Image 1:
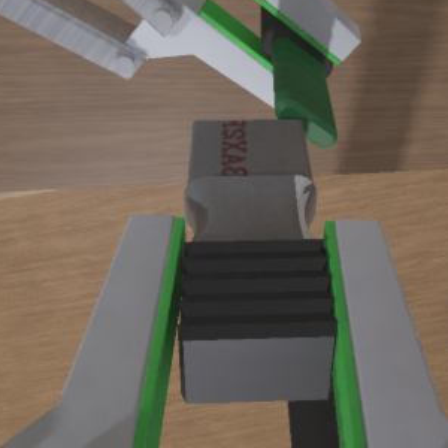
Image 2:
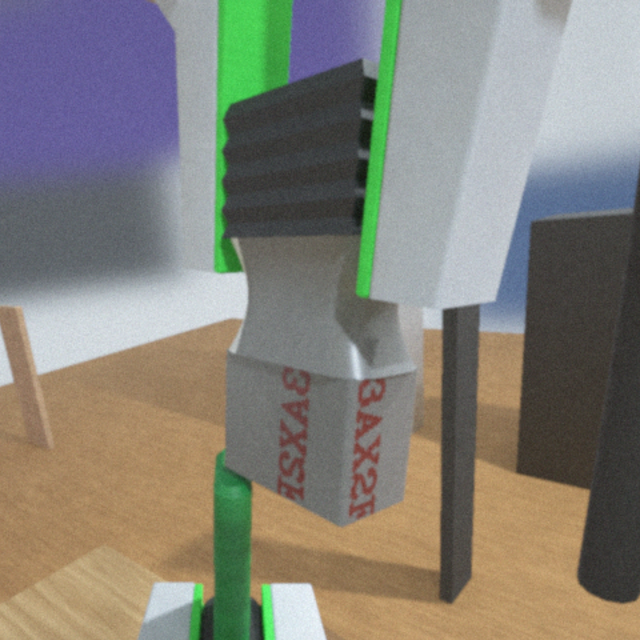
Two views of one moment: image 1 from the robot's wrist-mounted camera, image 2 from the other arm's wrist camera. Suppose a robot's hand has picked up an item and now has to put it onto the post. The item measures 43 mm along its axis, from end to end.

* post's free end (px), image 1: [307, 127]
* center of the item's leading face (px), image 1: [247, 143]
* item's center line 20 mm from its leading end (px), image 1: [251, 225]
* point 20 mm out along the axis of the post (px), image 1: [317, 201]
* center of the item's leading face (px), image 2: [308, 482]
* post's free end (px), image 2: [233, 465]
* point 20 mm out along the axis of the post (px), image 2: [234, 320]
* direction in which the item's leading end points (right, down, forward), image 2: [-0.01, 0.97, 0.25]
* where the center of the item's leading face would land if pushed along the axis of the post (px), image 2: [307, 491]
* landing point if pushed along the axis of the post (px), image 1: [247, 139]
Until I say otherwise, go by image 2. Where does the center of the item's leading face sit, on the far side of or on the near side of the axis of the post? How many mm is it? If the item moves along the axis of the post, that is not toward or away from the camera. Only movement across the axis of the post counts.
6.4 mm to the near side
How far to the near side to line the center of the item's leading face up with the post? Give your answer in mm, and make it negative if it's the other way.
-6.4
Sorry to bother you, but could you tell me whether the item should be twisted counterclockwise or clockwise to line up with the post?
Clockwise
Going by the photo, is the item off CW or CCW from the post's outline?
It's off 38° CCW.
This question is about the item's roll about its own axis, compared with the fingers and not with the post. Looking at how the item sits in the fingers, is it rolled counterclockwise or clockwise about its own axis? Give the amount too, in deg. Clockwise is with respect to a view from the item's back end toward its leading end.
0°
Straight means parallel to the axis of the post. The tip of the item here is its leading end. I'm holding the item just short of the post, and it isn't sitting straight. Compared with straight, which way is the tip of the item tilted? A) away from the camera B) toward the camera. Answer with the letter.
B
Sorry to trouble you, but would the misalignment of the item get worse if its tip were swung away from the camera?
No
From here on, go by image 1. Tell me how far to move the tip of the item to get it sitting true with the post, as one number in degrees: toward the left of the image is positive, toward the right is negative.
-2°
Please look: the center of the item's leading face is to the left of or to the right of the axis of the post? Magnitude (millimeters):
11.5 mm left
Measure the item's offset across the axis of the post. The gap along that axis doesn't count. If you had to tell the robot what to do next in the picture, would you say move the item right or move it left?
I'd say move it right.
